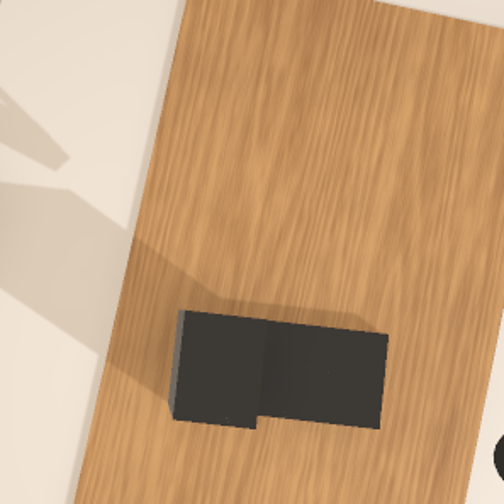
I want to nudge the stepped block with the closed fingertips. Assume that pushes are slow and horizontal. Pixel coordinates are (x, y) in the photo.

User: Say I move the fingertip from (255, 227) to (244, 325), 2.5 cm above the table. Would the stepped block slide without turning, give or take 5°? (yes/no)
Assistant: yes
